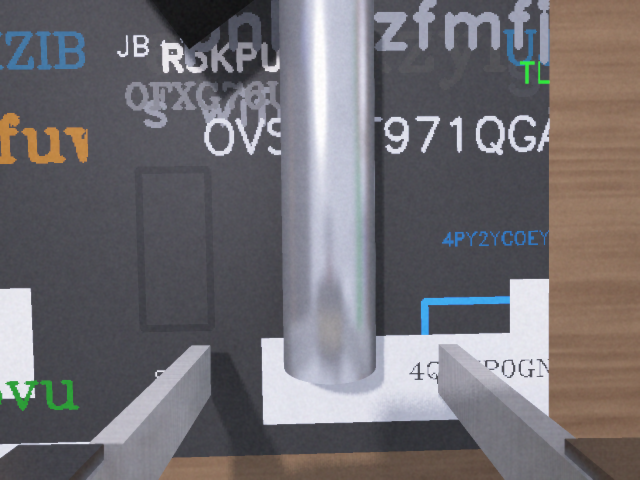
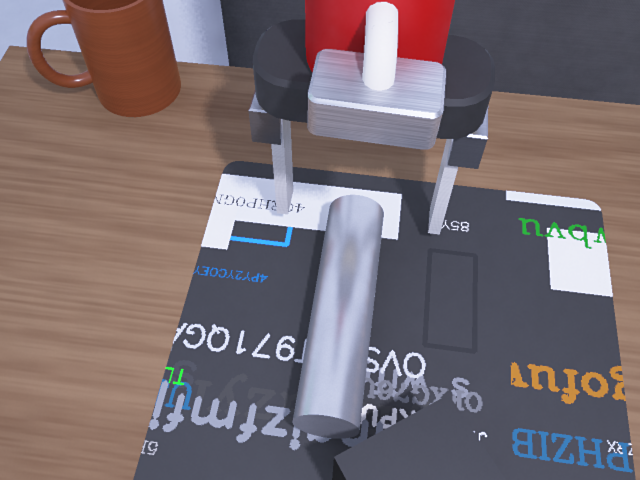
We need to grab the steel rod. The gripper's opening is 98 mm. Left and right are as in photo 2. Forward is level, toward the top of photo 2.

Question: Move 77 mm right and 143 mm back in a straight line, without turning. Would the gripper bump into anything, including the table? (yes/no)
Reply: yes
